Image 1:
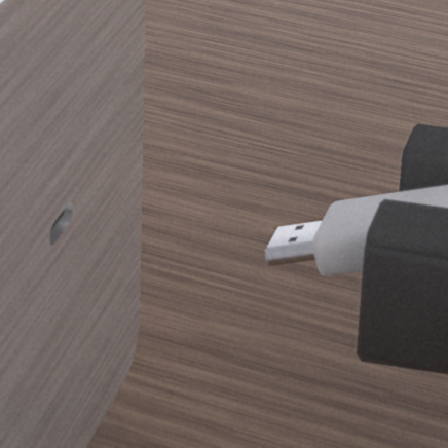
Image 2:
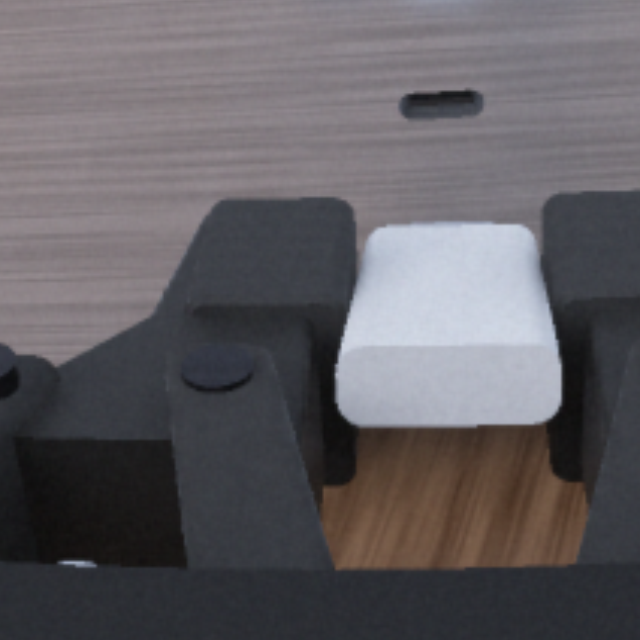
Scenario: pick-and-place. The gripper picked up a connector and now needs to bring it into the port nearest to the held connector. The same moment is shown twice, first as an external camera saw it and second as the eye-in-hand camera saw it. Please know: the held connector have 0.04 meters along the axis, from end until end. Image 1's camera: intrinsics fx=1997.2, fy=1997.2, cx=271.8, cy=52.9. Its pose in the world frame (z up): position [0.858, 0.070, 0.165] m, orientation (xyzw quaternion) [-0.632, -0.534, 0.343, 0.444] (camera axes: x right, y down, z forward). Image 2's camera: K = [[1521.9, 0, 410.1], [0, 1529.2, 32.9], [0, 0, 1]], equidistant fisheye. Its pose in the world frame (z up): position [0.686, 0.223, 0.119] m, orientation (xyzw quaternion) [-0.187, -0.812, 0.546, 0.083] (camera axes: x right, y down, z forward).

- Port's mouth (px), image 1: (61, 223)
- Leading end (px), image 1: (273, 246)
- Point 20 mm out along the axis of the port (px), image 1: (214, 245)
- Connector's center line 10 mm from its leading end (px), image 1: (350, 235)
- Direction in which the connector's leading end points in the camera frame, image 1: [-0.94, 0.16, 0.29]
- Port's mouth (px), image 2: (441, 105)
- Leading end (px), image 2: (451, 235)
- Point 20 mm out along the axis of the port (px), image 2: (442, 200)
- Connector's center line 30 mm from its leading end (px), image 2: (449, 338)
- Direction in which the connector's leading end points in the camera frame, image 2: [0.03, -0.10, 0.99]
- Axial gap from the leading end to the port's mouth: 27.2 mm
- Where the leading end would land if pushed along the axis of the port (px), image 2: (448, 99)
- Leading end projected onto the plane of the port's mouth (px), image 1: (63, 216)
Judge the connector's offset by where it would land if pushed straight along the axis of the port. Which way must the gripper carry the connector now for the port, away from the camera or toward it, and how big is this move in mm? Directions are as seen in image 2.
Away from the camera, 0.6 mm.
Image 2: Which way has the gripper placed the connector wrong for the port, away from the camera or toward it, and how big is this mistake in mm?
Toward the camera, 0.6 mm.
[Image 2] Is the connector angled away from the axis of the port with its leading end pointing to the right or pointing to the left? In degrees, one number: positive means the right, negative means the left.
1
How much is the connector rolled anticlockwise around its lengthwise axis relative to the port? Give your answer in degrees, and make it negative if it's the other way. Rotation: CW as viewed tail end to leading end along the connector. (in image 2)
-2
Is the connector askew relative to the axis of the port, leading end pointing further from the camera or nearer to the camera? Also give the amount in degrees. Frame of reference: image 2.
Further, 17°
